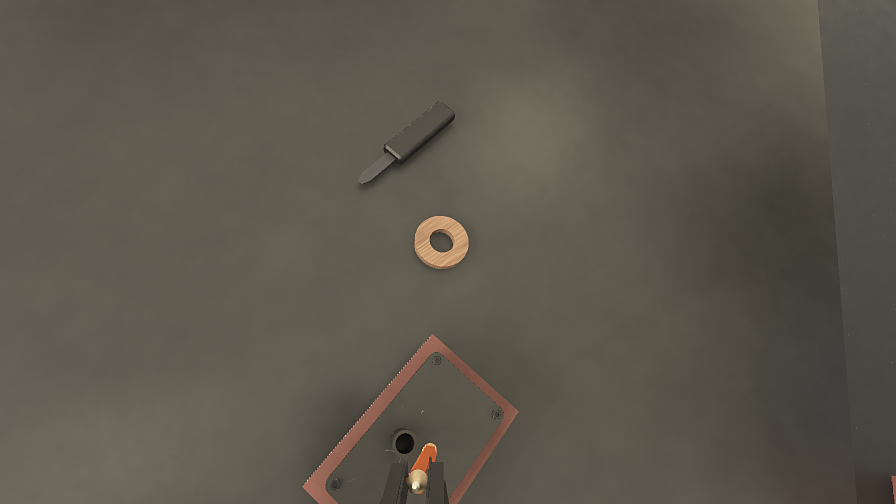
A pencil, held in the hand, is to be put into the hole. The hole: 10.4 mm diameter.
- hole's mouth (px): (404, 443)
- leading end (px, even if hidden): (430, 450)
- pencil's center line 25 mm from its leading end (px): (427, 456)
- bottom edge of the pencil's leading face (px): (429, 456)
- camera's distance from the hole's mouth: 25.3 cm
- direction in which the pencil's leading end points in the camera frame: [-0.01, 0.38, 0.93]
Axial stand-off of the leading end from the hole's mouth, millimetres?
Can't tell exactly when looking along the axis: about 0 to 5 mm. A look from the side would settle it.
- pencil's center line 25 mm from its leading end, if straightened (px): (437, 455)
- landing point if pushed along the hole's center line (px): (429, 450)
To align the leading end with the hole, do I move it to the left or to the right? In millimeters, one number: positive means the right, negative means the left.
-13.7
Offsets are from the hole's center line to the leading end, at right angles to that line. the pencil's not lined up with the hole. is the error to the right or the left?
to the right
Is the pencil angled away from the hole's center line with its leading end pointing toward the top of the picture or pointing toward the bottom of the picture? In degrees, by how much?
1° up
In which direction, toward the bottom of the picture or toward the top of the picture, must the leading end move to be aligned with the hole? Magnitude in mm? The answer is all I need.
3.7 mm up
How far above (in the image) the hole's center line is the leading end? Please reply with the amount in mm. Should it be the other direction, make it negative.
-3.7
